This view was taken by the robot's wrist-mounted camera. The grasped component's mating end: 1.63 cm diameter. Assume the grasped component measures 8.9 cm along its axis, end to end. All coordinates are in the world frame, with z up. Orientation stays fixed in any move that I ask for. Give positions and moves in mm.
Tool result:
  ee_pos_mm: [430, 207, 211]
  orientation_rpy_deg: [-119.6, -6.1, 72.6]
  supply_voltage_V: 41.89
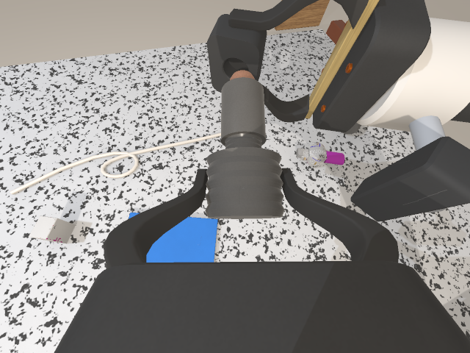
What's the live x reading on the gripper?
430
